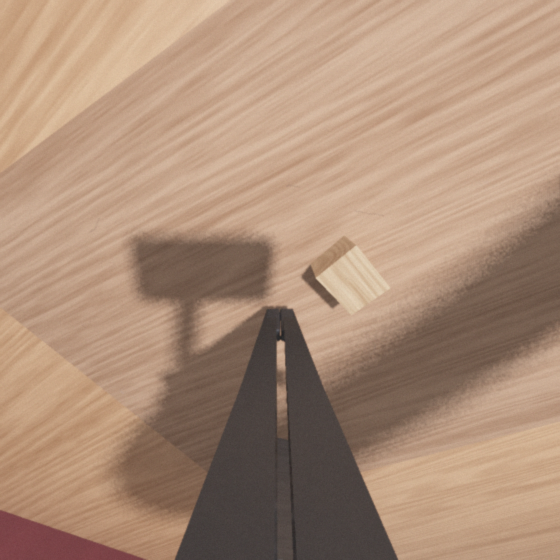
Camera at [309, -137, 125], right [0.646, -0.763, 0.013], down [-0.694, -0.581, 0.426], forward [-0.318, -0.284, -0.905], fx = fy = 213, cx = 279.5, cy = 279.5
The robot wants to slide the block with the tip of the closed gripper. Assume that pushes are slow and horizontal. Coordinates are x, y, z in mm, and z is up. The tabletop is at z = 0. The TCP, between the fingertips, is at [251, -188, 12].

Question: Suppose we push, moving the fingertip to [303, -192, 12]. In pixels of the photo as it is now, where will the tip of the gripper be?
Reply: [344, 257]

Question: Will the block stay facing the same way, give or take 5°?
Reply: No.
